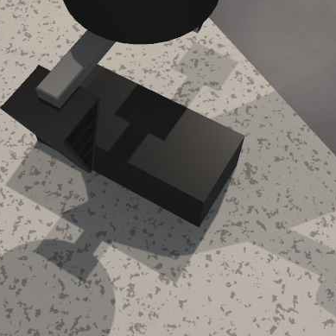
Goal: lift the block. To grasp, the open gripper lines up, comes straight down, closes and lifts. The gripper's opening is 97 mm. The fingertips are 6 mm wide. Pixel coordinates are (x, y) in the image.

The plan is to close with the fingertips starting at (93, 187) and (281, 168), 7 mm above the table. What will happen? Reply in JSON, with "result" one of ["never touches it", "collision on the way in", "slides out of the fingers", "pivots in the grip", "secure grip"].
{"result": "slides out of the fingers"}
